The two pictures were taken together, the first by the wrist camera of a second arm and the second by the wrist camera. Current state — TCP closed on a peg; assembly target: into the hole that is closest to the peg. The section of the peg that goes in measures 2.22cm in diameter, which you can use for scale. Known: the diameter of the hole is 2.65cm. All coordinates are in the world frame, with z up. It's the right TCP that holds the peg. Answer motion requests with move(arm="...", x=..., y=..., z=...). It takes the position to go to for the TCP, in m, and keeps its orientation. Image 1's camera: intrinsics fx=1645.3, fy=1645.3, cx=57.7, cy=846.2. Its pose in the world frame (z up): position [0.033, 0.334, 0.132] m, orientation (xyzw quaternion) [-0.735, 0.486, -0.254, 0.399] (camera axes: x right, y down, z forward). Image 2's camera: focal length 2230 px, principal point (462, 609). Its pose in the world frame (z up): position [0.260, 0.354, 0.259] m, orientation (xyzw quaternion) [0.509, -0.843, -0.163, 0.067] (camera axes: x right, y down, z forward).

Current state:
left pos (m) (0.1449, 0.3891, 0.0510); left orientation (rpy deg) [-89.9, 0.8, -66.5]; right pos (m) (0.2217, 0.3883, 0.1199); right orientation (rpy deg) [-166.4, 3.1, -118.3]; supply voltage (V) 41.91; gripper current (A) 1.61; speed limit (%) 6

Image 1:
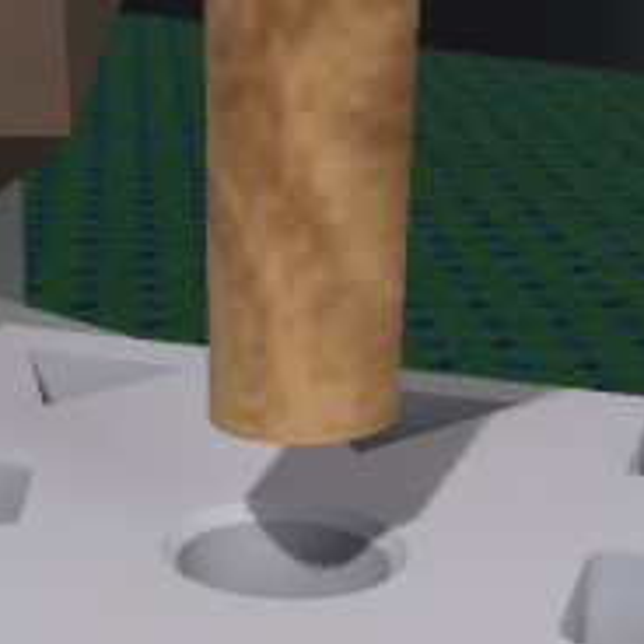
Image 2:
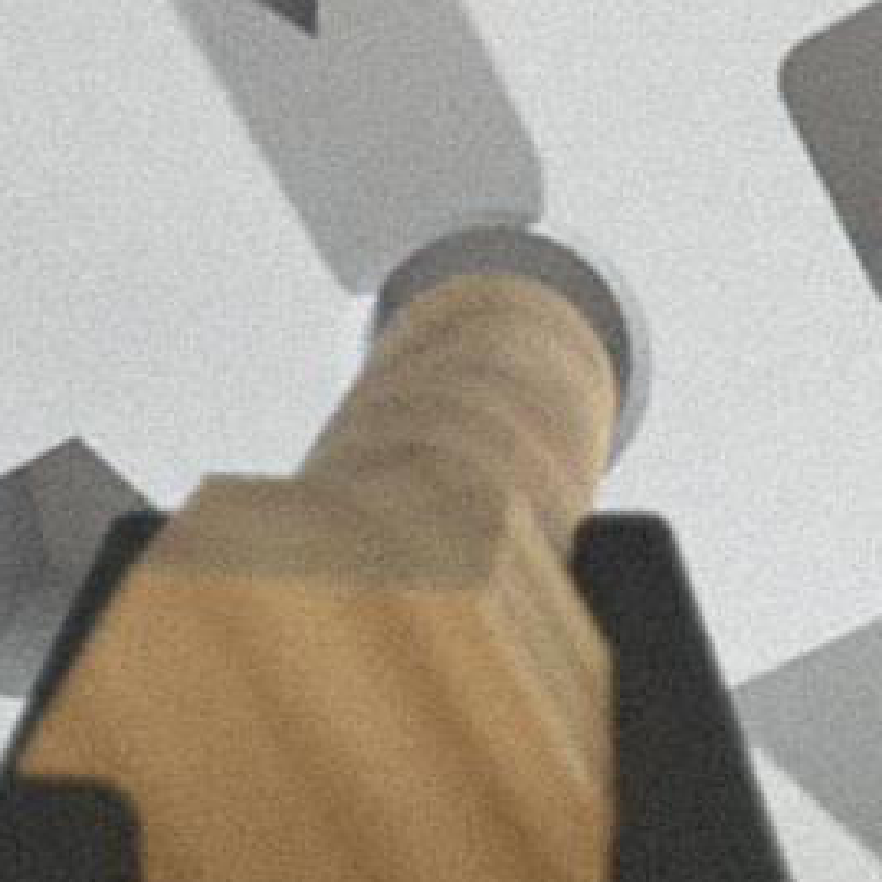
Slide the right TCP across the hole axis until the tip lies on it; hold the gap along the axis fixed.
move(arm="right", x=0.2206, y=0.3892, z=0.1199)
